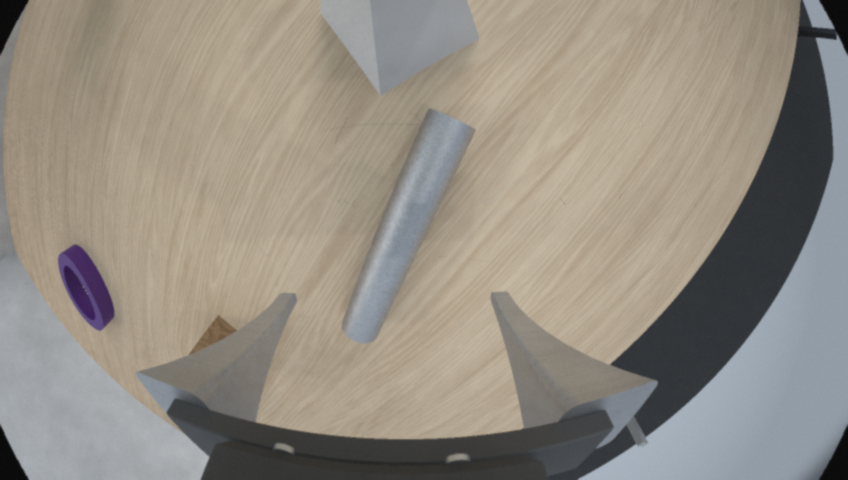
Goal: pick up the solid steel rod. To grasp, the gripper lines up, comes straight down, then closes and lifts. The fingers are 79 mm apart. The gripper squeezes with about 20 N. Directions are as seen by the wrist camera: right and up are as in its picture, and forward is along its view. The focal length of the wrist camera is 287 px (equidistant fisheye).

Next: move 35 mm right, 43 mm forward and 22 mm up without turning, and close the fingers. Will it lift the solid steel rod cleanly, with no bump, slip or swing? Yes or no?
No
